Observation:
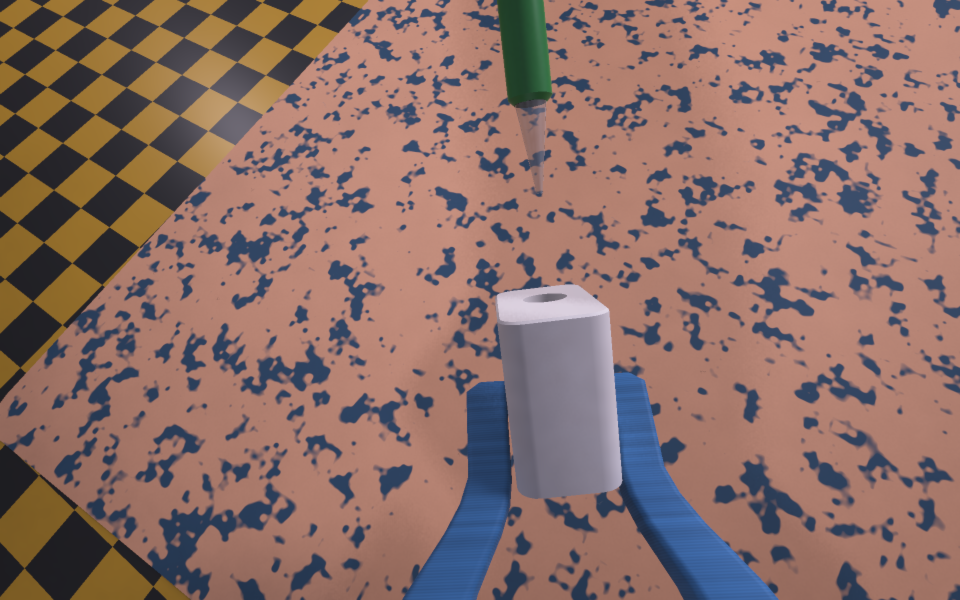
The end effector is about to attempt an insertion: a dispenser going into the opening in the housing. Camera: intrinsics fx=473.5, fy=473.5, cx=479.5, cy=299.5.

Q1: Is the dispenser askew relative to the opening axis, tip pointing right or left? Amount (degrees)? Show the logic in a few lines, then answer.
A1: Tip at (539, 193)
30 mm back along its center line: (522, 22)
If it were straight, that would be at (522, 22)
The difference has a component of 0.4 px left
At about 5.68 px/mm, that's 0.4 / 5.68 = 0.1 mm
Its tail end leans asin(0.1 / 30) = 0° that way
So: 0°
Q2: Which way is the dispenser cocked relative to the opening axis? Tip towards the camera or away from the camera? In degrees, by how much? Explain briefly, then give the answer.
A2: If it were straight, the dispenser would be seen about 92° from end-on
It's seen about 92° from end-on
Its tail end leans 92 - 92 = 0°
So: 0°
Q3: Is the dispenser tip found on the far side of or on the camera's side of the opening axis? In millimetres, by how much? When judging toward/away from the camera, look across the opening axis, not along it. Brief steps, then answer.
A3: Tip at (539, 193), opening at (544, 297)
Gap along the axis ≈ 20.0 mm
Pushed straight in, it lands at (549, 296)
Its miss has a component of 0.9 px away from the camera
Scale that way ≈ 0.94 px/mm
Offset = 0.9 / 0.94 = 1.0 mm
So: Far side, 1.0 mm
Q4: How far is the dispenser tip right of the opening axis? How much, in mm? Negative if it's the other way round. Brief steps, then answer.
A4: Tip at (539, 193), opening at (544, 297)
Gap along the axis ≈ 20.0 mm
Pushed straight in, it lands at (549, 296)
Its miss has a component of 5.2 px right
Scale that way ≈ 5.15 px/mm
Offset = 5.2 / 5.15 = 1.0 mm
So: +1.0
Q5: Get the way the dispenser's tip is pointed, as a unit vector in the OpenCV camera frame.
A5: [0.13, 0.98, 0.17]
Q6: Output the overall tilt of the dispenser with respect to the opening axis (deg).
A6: 0°
